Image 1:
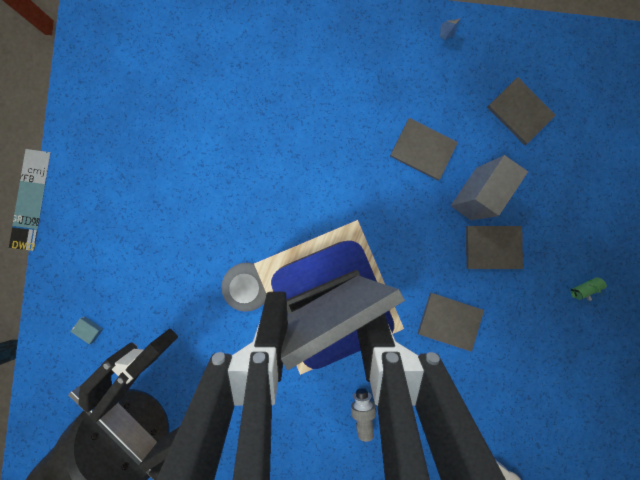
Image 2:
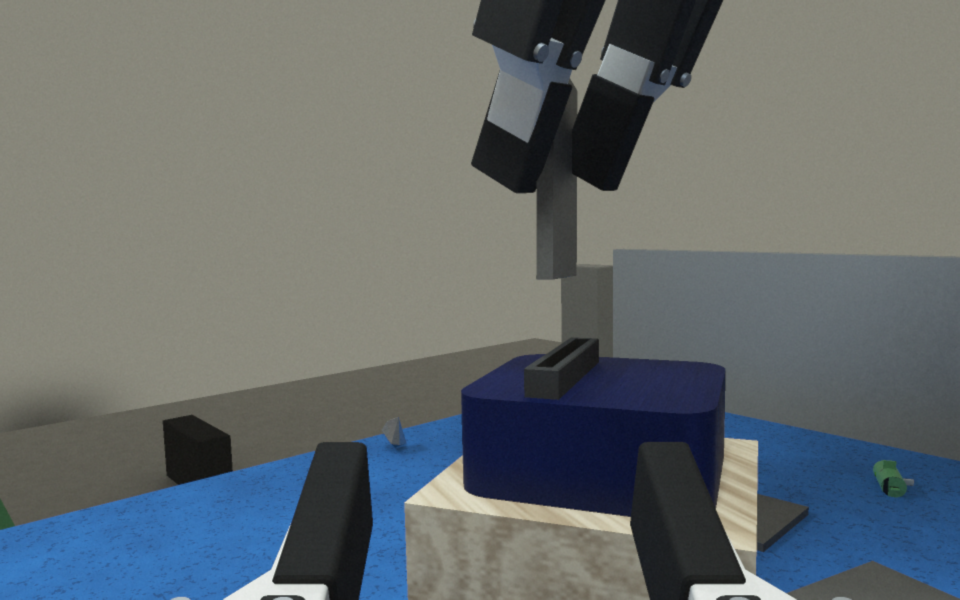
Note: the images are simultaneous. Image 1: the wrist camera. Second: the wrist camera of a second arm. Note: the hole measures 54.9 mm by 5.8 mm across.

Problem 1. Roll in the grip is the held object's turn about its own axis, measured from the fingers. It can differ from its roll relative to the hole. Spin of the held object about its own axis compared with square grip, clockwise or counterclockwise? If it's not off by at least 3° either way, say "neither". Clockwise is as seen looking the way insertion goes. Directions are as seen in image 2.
counterclockwise

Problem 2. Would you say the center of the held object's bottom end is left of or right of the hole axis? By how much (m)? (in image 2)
0.0021 m left

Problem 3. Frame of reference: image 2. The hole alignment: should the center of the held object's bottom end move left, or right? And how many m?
0.0021 m right

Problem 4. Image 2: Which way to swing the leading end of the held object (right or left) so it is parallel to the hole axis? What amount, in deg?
1° right

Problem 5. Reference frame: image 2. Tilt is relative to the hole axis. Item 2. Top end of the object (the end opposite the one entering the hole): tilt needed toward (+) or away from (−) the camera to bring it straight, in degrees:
3°

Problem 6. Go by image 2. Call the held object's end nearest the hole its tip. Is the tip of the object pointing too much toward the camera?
Yes

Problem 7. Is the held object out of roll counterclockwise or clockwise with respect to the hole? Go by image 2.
counterclockwise
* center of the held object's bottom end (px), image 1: (323, 299)
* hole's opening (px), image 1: (324, 293)
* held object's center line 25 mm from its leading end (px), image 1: (328, 307)
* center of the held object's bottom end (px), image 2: (558, 277)
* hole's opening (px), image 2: (565, 351)
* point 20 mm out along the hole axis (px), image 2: (564, 295)
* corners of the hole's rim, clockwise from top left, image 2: (534, 366), (575, 338), (590, 339), (552, 367)
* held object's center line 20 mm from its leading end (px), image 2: (558, 220)
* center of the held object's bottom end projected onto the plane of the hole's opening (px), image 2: (559, 352)
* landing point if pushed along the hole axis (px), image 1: (321, 292)

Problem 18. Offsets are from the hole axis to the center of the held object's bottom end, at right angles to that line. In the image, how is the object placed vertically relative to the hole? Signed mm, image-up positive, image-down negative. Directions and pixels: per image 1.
+0.9 mm

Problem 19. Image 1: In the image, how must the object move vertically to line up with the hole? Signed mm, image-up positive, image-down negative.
-0.9 mm
